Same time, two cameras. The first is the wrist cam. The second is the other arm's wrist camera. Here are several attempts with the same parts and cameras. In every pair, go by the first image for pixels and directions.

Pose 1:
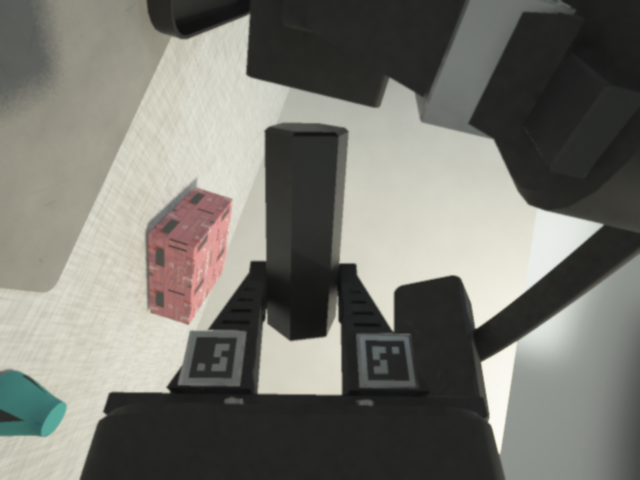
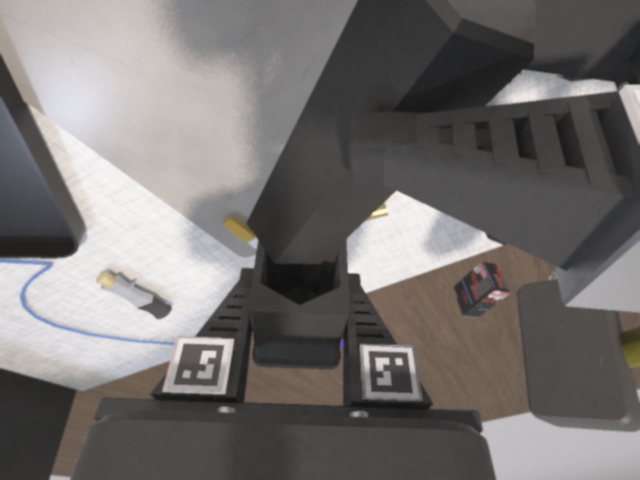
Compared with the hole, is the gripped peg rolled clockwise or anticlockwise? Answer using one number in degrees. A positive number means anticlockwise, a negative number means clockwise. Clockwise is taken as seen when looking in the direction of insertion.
-17
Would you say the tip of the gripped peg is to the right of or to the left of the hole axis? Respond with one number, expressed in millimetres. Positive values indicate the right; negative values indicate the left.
-0.3
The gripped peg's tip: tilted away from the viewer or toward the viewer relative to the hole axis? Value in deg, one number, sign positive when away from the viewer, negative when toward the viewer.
+20
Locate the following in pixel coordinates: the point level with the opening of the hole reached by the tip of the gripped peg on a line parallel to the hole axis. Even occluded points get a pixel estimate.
(319, 66)

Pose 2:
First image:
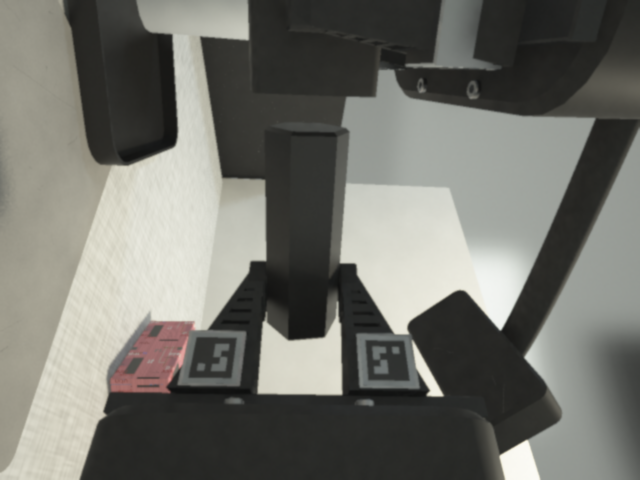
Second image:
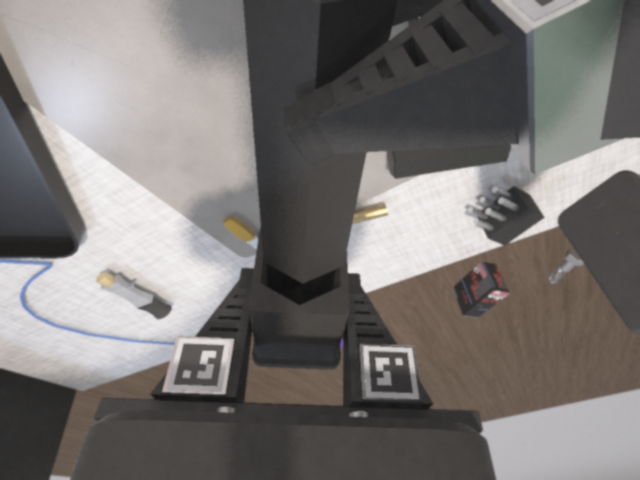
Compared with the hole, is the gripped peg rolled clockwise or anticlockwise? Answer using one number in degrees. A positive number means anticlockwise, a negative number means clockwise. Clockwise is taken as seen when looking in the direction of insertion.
0
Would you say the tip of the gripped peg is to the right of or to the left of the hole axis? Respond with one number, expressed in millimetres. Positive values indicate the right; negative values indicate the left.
+0.3
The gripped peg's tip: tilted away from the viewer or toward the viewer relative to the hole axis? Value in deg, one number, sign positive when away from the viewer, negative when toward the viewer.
0
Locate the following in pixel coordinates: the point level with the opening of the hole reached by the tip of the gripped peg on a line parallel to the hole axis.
(309, 92)

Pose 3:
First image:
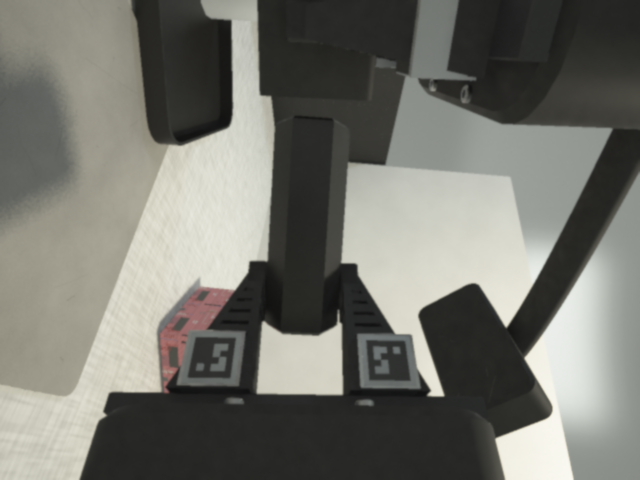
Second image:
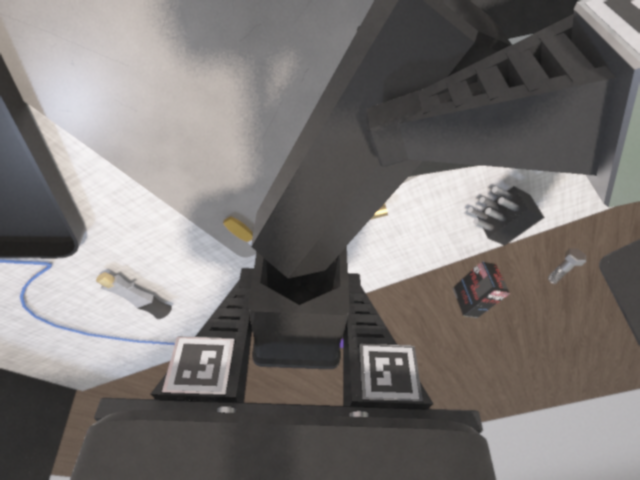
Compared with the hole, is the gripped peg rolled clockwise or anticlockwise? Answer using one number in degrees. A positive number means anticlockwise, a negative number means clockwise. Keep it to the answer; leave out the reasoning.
0
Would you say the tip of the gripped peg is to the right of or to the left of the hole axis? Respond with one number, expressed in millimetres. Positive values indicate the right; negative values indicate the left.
-0.5
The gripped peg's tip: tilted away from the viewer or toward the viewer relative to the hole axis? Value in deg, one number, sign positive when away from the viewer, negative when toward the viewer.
+23
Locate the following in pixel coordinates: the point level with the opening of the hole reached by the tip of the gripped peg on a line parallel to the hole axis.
(313, 91)

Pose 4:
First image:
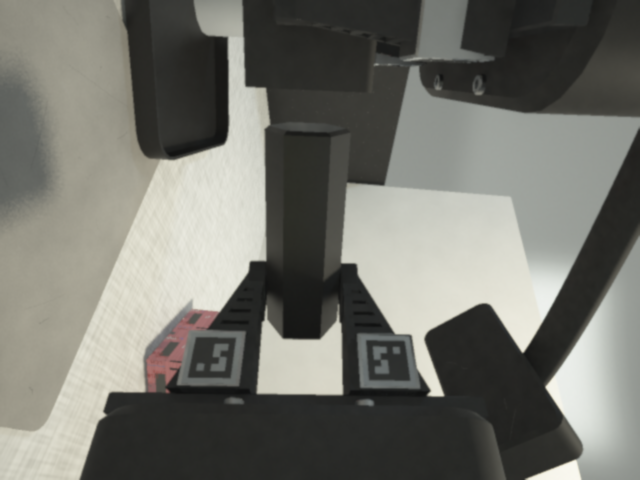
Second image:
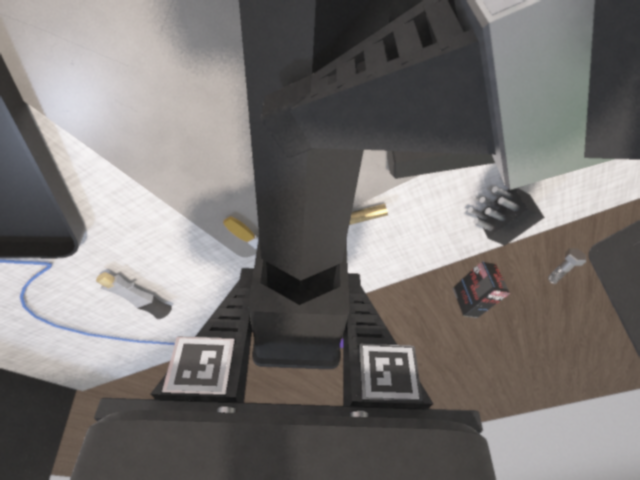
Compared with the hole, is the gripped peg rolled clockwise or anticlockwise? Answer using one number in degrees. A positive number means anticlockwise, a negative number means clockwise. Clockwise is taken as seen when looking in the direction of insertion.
0
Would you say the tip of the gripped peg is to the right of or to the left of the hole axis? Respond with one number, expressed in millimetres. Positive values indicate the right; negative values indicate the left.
0.0
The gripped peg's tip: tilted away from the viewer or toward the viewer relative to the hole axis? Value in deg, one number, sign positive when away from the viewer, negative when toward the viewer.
0
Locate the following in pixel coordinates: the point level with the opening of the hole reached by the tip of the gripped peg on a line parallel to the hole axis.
(308, 88)

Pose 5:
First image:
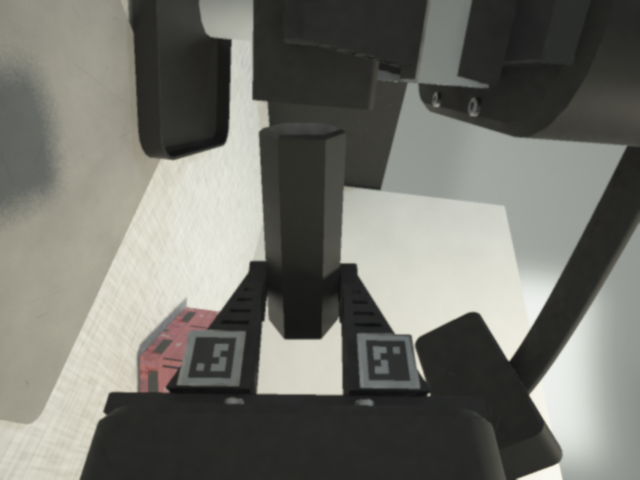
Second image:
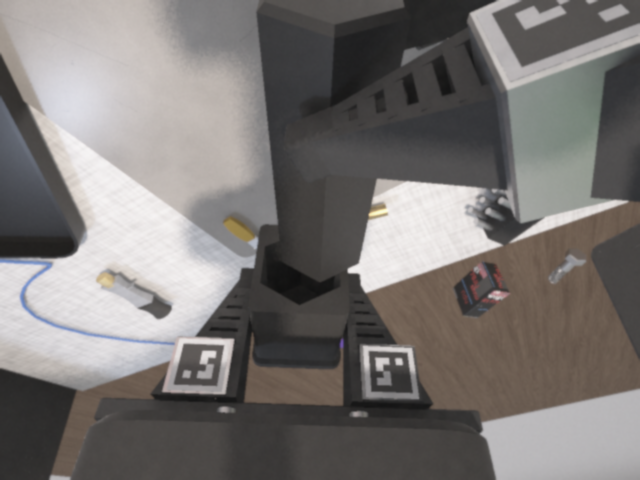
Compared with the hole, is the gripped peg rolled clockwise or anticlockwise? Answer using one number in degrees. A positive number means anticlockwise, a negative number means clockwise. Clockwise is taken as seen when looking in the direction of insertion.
0
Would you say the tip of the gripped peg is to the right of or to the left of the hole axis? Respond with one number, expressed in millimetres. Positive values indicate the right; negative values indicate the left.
-2.6
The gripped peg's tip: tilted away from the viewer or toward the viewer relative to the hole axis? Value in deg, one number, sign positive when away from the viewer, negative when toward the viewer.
-2
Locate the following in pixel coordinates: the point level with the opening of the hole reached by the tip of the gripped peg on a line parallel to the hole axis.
(303, 102)
